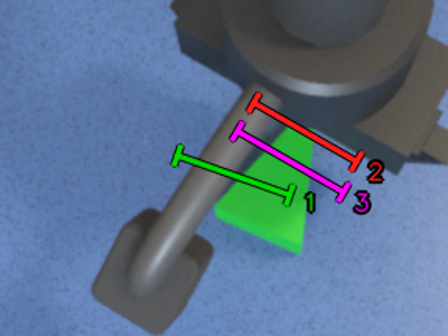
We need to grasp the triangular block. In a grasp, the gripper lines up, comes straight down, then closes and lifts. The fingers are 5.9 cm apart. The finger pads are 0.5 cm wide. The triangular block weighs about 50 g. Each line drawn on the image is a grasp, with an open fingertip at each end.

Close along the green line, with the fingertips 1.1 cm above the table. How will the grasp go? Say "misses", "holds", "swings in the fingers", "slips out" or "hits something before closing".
hits something before closing
